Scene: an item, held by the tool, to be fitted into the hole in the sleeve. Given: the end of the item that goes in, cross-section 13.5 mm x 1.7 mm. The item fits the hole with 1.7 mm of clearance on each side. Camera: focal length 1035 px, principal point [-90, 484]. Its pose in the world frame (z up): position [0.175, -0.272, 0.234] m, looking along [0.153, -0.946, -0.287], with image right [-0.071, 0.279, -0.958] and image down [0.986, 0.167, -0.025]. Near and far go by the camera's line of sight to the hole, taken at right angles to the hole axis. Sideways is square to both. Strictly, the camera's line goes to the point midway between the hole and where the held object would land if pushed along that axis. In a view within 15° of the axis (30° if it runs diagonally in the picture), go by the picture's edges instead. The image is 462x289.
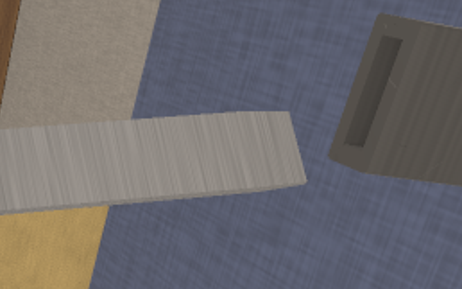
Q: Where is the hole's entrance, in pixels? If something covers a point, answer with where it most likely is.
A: [372, 93]
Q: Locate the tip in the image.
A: [296, 147]
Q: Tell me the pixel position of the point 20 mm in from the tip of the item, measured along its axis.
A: [184, 156]
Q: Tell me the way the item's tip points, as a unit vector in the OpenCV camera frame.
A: [0.97, -0.14, 0.19]
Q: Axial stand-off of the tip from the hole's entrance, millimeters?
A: 8.1 mm
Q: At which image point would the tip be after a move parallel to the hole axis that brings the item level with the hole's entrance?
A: [337, 153]
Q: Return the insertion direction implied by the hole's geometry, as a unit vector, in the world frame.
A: [0.00, 0.00, -1.00]
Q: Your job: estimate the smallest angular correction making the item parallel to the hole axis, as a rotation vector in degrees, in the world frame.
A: [-4, -10, 0]
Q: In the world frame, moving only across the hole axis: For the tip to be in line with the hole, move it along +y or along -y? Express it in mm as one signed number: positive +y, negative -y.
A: 6.5
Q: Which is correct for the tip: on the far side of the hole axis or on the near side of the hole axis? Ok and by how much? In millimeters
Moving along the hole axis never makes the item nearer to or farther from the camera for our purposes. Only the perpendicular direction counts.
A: 4.3 mm to the far side
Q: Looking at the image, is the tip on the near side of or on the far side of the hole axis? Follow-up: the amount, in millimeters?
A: 4.3 mm to the far side
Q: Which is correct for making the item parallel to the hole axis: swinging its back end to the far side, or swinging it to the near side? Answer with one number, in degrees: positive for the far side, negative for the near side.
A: -2
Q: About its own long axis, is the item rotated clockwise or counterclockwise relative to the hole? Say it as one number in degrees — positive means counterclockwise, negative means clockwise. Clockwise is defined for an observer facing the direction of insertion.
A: 43
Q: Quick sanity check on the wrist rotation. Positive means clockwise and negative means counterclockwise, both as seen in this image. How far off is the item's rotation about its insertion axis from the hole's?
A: -43°
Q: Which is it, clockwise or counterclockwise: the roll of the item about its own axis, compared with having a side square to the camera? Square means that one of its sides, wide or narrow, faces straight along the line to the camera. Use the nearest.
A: counterclockwise
